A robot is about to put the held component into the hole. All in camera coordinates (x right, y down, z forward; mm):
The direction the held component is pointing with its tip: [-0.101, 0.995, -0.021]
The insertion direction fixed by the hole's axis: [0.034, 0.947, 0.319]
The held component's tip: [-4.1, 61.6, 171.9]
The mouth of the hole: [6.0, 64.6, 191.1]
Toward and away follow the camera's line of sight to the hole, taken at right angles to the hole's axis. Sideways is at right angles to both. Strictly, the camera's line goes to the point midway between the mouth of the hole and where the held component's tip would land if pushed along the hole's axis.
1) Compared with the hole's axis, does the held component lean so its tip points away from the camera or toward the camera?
Toward
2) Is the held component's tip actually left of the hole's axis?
Yes
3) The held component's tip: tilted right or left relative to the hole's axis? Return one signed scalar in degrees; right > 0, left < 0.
-8
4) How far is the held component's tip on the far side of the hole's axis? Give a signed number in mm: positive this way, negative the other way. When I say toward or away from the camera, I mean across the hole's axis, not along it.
-17
